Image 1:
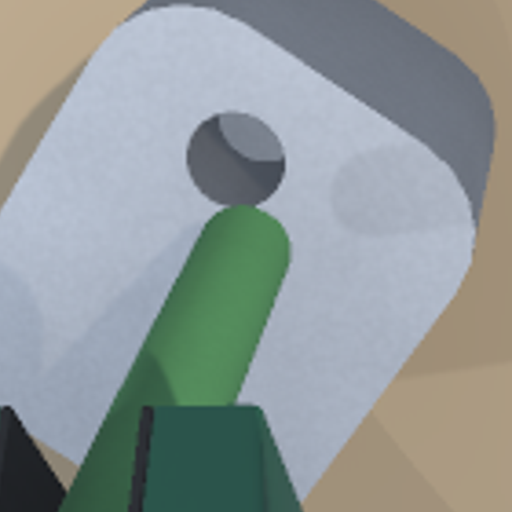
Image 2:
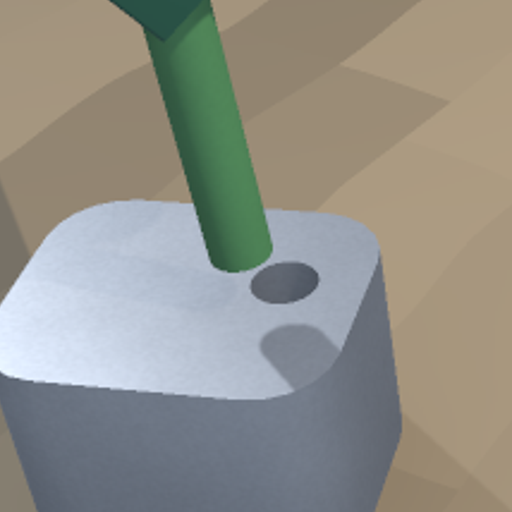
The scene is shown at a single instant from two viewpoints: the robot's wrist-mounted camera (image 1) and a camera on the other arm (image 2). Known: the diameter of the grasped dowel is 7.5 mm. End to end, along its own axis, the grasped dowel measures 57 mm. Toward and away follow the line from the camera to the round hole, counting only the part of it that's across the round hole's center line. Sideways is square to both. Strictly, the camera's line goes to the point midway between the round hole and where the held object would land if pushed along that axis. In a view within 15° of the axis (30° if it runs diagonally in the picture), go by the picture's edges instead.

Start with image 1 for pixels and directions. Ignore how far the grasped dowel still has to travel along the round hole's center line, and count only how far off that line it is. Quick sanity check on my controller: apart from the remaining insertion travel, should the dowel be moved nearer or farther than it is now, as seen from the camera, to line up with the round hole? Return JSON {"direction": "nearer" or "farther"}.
{"direction": "nearer"}

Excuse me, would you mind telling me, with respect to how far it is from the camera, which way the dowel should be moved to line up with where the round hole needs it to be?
Nearer the camera

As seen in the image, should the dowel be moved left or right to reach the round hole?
Left

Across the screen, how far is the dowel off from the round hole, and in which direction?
4.3 mm to the right

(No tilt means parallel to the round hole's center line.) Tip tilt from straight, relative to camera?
2.7° toward the camera.

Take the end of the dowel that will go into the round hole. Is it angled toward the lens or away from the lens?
Toward the lens

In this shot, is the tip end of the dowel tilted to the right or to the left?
It's tilted to the left.

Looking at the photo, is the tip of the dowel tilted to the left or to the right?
To the left.

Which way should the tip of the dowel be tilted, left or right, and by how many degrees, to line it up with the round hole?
Right, 1.8 degrees
